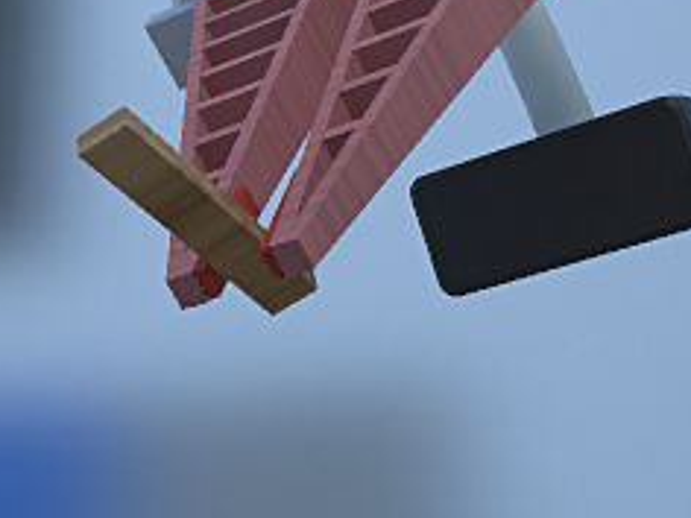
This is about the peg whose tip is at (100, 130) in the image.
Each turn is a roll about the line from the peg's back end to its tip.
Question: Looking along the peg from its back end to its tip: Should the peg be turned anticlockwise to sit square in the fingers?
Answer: yes

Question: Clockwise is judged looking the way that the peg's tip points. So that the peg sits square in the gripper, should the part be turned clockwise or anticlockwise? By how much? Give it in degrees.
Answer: 12.3° anticlockwise

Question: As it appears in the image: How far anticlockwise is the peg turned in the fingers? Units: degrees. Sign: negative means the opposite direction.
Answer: 12.3
